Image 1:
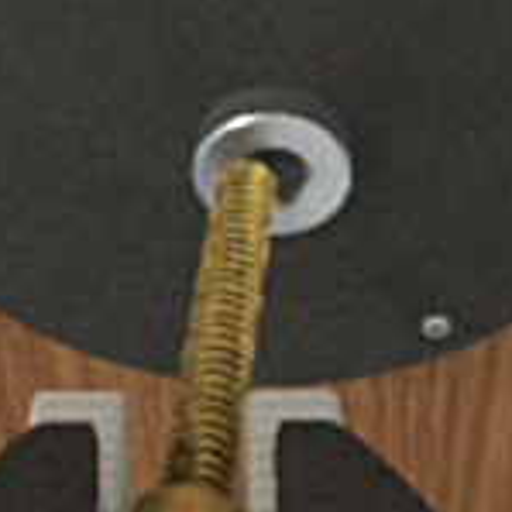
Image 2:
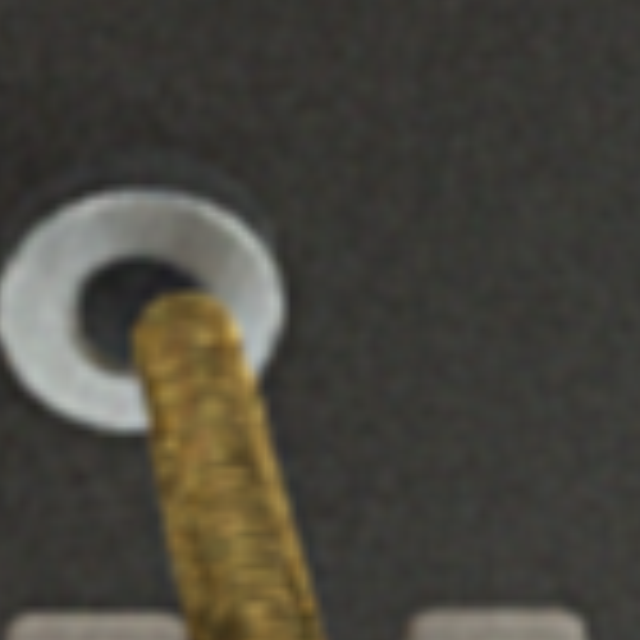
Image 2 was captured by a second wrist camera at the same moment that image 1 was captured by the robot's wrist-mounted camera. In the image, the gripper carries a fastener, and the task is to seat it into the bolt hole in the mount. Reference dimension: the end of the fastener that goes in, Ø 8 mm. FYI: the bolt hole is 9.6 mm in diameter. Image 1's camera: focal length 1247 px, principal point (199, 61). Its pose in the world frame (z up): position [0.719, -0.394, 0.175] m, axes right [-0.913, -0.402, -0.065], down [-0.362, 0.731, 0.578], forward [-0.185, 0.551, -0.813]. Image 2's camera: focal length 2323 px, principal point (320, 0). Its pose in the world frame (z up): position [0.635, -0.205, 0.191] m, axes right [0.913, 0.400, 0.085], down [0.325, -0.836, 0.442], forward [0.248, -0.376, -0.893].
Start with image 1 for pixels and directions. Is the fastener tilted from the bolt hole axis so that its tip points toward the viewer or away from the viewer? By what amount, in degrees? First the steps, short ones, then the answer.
Tip at (247, 179)
30 mm back along its center line: (216, 365)
If it were straight, that would be at (238, 352)
The difference has a component of 15.6 px away from the viewer
At about 5.93 px/mm, that's 15.6 / 5.93 = 2.6 mm
Its rear end leans asin(2.6 / 30) = 5° that way, so its tip points toward the viewer
Final answer: Toward, 5°

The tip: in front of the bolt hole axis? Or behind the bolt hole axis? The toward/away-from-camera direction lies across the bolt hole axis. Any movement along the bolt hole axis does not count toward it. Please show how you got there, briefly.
Image 1: tip at (247, 179), bolt hole at (272, 178)
Image 2: tip at (185, 337), bolt hole at (139, 317)
Let g be the gap along the axis, d the offset away from image 1's camera, and s the offset to the right in image 1
s ≈ -3.3 mm
In image 1 it looks 0.2 mm out along the axis: 0.65 g + 0.76 d + 0.01 s = 0.2
In image 2 it looks 1.6 mm out along the axis: 0.56 g - 0.83 d + 0.01 s = 1.6
Solving: g = 1.5 mm, d = -1.0 mm
Final answer: In front

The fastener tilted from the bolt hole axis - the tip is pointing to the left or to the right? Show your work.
Tip at (247, 179)
30 mm back along its center line: (216, 365)
If it were straight, that would be at (238, 352)
The difference has a component of 21.7 px to the left
At about 8.75 px/mm, that's 21.7 / 8.75 = 2.5 mm
Its rear end leans asin(2.5 / 30) = 5° that way, so its tip points to the right
Final answer: Right

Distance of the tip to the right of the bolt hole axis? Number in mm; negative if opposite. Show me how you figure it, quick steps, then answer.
Tip at (247, 179), bolt hole at (272, 178)
Gap along the axis ≈ 1.5 mm
Pushed straight in, it lands at (247, 171)
Its miss has a component of 24.7 px to the left
Scale that way ≈ 7.46 px/mm
Offset = 24.7 / 7.46 = 3.3 mm
Final answer: -3.3
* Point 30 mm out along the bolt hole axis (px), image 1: (267, 349)
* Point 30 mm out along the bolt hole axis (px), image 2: (147, 587)
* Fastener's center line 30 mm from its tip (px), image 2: (240, 575)
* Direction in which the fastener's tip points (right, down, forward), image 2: [-0.17, -0.36, 0.92]
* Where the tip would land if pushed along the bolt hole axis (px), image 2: (184, 325)
